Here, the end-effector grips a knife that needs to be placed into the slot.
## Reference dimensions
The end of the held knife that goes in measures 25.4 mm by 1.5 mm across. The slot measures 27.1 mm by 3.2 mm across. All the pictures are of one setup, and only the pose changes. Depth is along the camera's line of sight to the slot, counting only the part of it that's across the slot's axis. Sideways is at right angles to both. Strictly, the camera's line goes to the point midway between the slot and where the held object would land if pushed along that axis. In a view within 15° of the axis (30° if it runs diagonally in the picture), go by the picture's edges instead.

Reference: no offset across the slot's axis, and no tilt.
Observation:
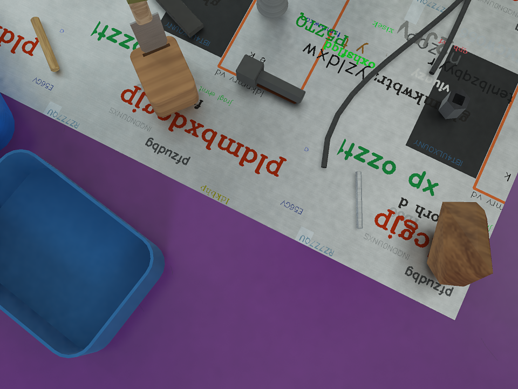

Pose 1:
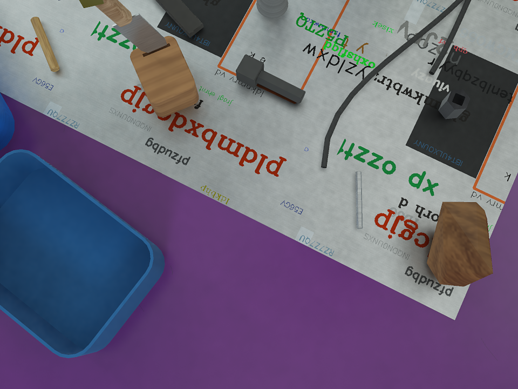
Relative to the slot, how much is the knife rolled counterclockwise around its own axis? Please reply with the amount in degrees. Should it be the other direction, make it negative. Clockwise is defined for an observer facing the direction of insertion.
-9.1

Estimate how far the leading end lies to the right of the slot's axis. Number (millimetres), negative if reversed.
+1

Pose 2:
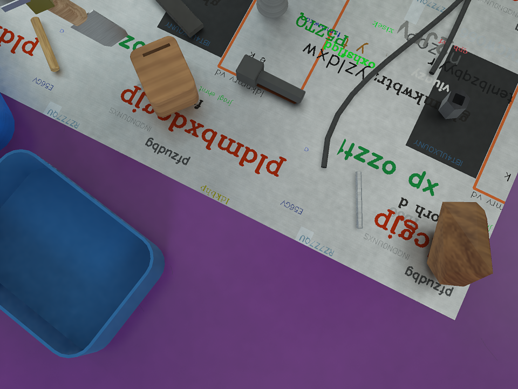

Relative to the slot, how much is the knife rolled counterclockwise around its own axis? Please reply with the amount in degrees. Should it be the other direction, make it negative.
0.0

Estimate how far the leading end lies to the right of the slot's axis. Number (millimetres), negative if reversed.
-27

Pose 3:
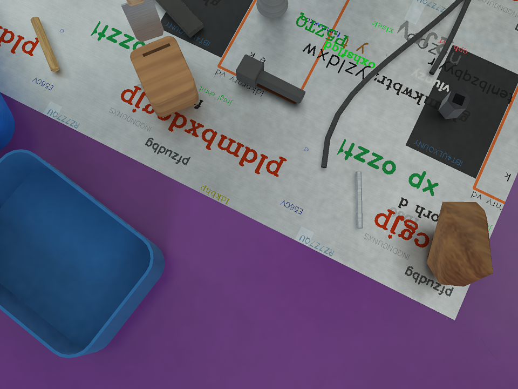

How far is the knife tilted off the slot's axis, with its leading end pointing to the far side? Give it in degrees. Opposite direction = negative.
-5.9

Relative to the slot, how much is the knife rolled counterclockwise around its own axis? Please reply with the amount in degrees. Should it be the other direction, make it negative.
-4.8
